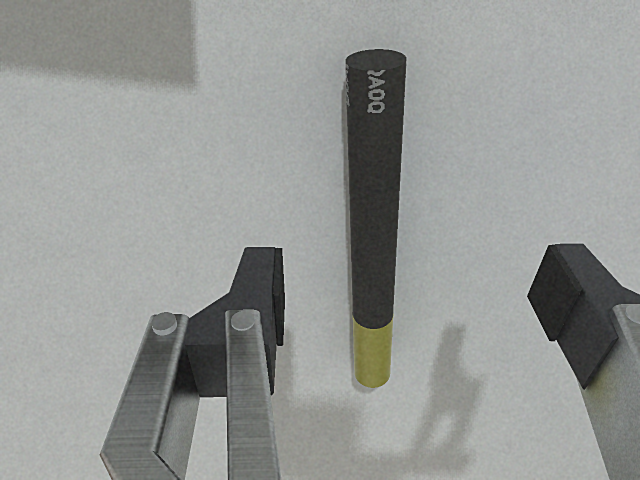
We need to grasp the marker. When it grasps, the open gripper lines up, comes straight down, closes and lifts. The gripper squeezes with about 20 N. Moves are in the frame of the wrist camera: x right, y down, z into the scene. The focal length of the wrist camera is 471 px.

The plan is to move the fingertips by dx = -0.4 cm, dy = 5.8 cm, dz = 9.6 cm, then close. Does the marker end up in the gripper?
No

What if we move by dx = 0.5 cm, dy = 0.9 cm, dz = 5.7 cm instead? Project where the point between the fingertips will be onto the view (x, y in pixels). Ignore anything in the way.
(394, 285)

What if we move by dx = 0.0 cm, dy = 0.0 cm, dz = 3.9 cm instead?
(388, 264)
